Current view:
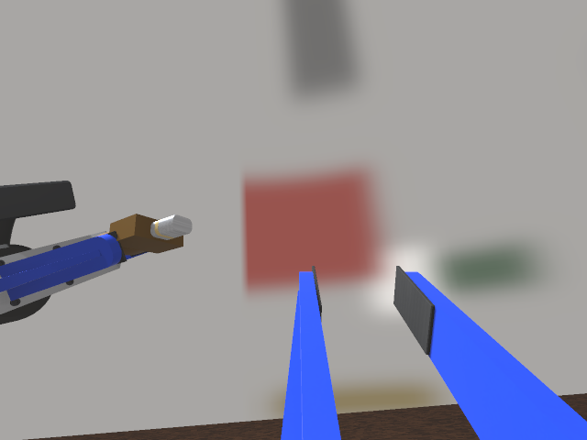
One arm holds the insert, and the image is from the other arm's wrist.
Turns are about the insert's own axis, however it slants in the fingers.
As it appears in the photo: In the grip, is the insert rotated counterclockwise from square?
no
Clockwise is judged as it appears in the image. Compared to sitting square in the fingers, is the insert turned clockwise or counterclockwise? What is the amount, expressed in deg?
27° clockwise
